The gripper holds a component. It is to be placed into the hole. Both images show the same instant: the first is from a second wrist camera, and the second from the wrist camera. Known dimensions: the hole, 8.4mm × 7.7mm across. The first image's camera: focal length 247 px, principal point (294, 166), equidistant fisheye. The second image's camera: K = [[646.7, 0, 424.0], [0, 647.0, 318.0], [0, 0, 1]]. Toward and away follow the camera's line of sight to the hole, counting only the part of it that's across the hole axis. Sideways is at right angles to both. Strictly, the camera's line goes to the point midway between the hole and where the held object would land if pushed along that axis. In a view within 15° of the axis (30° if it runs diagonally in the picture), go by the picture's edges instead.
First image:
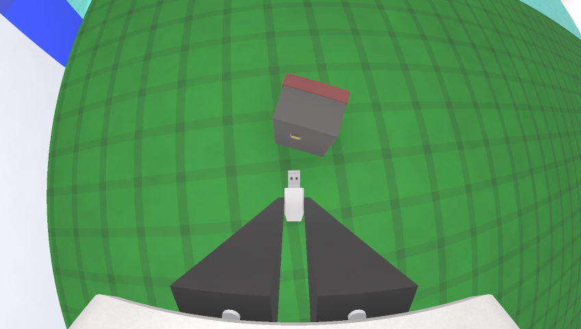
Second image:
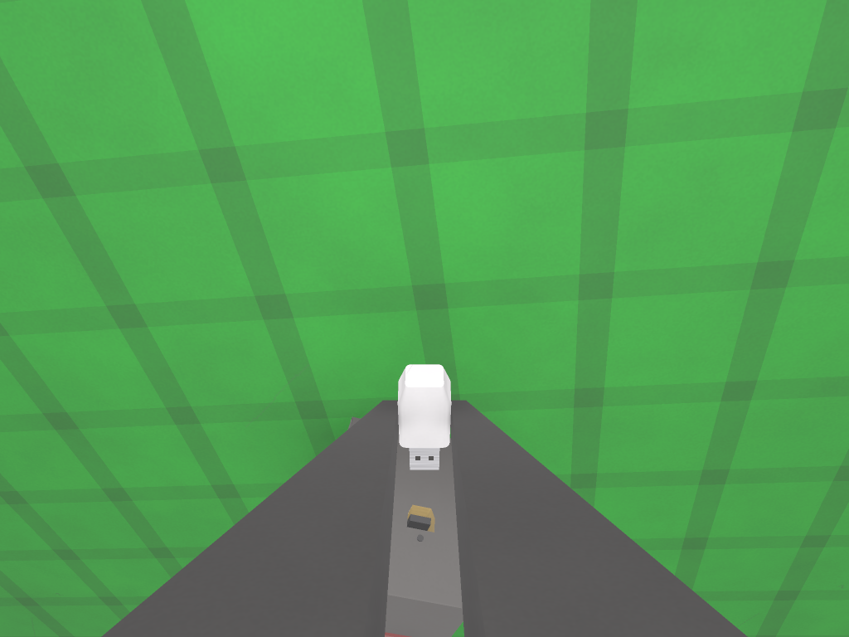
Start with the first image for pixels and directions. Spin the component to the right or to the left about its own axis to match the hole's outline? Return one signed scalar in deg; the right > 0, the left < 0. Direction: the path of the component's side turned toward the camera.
3
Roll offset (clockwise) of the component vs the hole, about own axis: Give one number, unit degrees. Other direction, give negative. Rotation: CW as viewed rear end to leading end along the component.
-3
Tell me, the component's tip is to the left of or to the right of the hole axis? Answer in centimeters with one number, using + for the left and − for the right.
-0.58
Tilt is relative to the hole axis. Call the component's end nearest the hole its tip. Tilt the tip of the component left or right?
Right
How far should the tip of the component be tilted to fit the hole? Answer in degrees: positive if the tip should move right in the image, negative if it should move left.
+16°
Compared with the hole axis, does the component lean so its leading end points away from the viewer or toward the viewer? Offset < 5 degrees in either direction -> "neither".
neither
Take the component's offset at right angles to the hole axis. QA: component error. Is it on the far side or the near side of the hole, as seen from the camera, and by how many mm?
Far side, 4.0 mm
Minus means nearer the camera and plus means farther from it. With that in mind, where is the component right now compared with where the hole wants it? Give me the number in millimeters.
+4.0 mm
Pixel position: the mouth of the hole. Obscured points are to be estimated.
(295, 137)
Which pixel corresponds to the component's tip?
(294, 171)
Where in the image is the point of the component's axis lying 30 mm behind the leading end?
(294, 215)
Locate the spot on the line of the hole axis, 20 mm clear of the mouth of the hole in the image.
(287, 164)
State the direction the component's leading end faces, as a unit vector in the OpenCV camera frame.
[0.00, -0.98, 0.20]
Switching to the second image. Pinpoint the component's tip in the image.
(424, 459)
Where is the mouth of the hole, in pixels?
(421, 517)
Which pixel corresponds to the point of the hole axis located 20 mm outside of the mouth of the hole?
(441, 481)
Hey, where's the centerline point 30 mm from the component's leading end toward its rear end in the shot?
(424, 387)
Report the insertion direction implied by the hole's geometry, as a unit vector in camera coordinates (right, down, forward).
[-0.28, 0.71, 0.65]
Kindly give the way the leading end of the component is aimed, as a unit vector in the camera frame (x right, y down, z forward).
[0.00, 0.74, 0.68]
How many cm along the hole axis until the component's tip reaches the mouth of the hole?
2.26 cm
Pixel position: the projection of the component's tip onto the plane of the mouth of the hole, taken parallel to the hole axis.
(403, 502)
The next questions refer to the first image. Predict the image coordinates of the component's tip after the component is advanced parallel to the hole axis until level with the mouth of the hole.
(302, 141)
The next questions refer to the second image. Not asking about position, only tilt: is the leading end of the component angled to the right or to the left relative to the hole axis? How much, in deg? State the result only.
Right, 15 degrees
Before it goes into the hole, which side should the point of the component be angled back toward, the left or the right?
It should be angled back toward the left.
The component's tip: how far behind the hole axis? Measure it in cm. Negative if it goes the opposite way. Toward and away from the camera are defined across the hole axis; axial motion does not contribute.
0.19
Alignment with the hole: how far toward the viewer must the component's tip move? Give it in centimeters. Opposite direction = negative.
0.19
